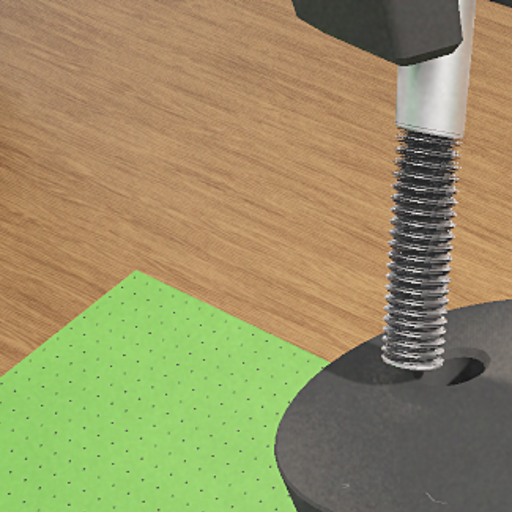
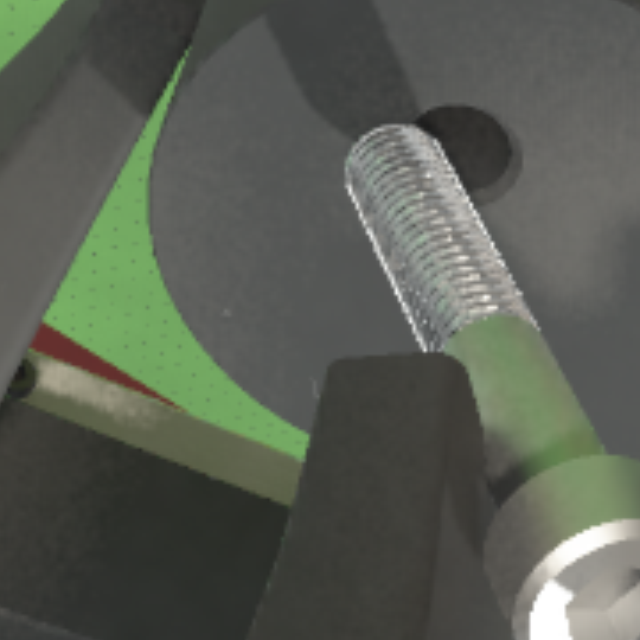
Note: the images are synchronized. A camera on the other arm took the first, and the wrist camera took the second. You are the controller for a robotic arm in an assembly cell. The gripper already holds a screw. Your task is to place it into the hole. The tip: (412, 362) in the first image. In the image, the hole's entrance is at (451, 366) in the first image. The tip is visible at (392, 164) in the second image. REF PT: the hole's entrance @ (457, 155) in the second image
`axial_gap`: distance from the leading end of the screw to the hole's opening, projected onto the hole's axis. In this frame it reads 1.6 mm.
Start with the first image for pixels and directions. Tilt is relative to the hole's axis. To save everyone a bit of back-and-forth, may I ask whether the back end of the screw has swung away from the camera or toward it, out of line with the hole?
Away
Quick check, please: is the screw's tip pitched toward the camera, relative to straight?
Yes
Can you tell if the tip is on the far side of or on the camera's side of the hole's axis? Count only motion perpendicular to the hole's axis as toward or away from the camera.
Camera's side
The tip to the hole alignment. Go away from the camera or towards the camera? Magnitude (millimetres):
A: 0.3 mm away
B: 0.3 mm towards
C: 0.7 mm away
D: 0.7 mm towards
C
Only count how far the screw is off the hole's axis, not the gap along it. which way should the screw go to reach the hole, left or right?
right
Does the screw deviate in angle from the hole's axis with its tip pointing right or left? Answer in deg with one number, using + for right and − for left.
-20
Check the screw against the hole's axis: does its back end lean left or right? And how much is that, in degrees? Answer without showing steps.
20° right
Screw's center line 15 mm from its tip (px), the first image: (424, 195)
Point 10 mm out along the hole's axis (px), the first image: (427, 267)
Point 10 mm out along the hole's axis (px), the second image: (441, 259)
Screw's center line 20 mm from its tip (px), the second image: (490, 359)
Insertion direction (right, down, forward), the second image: [0.01, -0.68, 0.73]
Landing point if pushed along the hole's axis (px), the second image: (395, 148)
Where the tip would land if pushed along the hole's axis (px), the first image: (416, 377)
